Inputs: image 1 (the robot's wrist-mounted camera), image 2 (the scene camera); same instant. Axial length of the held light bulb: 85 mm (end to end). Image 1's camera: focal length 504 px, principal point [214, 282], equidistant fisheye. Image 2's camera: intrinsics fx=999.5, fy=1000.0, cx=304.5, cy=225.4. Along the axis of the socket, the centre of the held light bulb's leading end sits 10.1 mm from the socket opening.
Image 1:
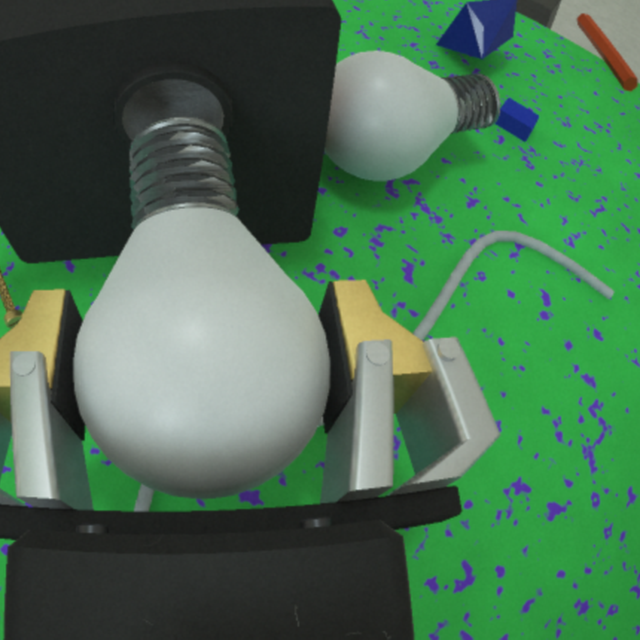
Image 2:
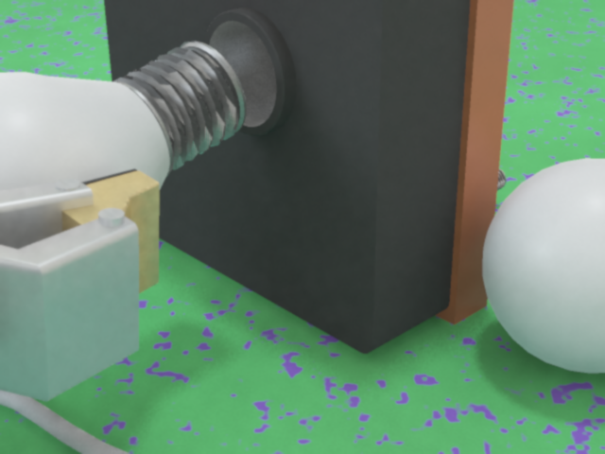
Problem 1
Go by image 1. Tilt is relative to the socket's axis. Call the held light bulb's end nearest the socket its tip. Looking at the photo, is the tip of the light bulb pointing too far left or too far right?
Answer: It's pointing too far left.
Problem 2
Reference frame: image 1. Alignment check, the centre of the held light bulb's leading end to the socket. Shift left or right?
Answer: left
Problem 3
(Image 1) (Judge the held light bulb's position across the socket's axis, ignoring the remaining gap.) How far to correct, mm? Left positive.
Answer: 1.4 mm
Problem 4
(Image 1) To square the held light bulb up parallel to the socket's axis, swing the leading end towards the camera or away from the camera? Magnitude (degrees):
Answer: 10 degrees away
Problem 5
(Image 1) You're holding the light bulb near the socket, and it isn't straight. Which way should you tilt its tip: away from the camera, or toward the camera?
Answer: away
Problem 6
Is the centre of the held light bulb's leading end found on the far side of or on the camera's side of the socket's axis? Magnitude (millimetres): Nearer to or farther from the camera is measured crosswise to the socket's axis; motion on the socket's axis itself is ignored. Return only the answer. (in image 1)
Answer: 0.5 mm to the far side
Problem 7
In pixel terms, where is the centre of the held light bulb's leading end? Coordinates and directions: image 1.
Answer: [178, 146]
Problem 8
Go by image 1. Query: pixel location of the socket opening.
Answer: [172, 120]
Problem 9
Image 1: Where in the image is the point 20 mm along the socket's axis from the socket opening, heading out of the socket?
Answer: [172, 172]
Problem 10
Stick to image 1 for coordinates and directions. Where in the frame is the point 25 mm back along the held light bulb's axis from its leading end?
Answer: [186, 231]
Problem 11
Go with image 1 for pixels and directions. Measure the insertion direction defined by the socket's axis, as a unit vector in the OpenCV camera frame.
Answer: [-0.05, -0.85, 0.52]
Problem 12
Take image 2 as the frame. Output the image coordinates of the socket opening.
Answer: [240, 74]
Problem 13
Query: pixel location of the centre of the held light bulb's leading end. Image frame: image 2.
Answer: [213, 87]
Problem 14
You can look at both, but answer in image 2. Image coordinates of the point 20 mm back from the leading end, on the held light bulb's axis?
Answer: [152, 121]
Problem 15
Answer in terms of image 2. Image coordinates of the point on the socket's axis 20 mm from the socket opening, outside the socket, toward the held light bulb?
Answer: [177, 92]
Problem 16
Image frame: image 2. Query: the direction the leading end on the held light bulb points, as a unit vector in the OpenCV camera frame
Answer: [0.68, -0.49, 0.55]
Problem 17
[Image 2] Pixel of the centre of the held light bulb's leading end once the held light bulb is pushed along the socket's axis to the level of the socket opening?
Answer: [244, 78]
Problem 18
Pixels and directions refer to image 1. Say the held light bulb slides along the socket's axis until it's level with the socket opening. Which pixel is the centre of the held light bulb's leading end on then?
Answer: [178, 121]
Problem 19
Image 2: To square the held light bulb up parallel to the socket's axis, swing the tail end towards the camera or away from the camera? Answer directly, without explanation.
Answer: towards
